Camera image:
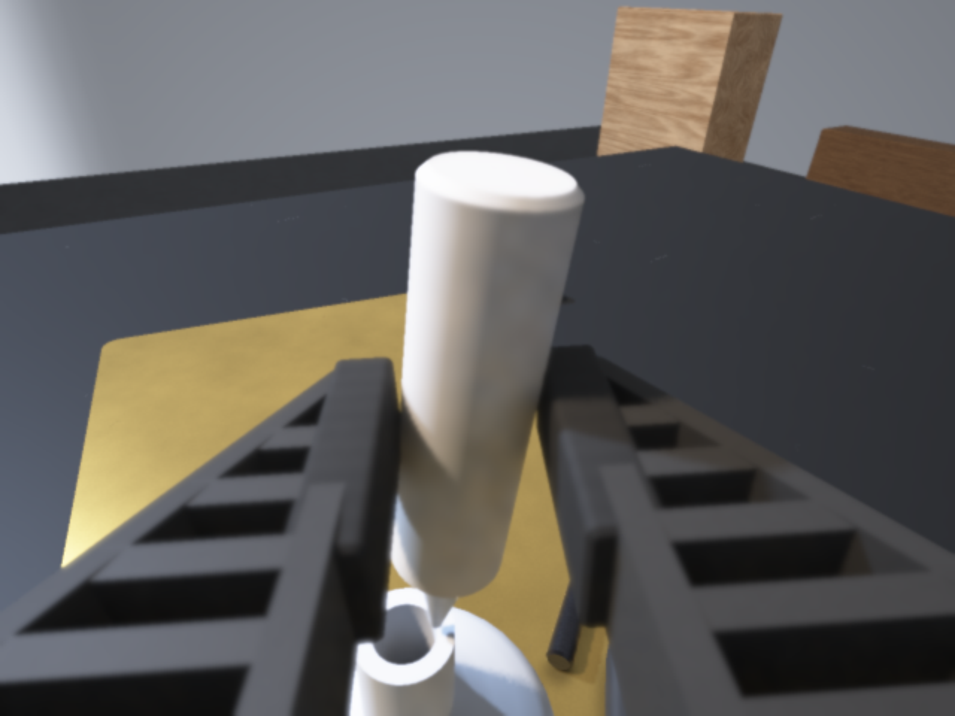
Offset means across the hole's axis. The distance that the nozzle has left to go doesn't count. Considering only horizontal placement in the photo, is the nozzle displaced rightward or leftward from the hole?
It's displaced rightward.

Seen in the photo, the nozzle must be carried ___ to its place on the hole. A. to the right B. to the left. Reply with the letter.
B

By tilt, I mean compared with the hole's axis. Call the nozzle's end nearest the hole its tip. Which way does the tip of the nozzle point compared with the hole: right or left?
Left

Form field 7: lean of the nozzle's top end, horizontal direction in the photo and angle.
Right, 5.2°

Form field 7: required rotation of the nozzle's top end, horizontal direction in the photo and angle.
Left, 5.2°
